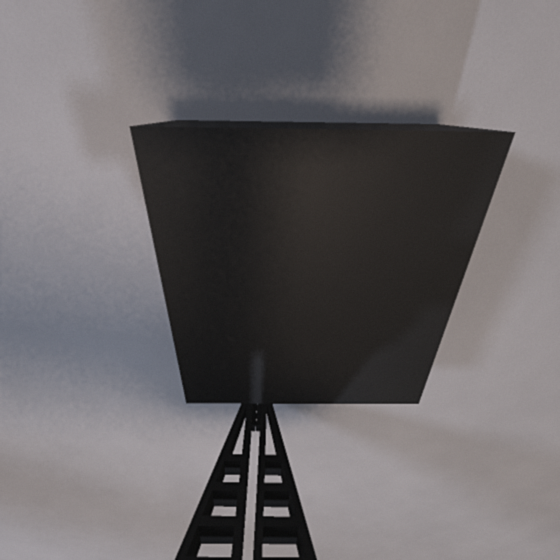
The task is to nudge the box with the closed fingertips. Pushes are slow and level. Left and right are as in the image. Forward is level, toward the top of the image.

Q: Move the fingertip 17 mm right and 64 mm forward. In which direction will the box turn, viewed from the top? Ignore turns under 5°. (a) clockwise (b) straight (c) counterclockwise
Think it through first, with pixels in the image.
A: The push goes from [257, 399] to [297, 279].
In the image, it goes mostly up.
The center of mass is at [305, 270]. Projected to the push's height, it's at [303, 258].
The push's line passes through the center of mass.
Pushing up, through the center of mass, slides it with almost no turn.
Answer: b

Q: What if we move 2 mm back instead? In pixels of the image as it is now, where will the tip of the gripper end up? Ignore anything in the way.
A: [257, 403]

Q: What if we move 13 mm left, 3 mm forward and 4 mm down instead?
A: [229, 387]

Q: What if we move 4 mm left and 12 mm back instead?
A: [249, 416]
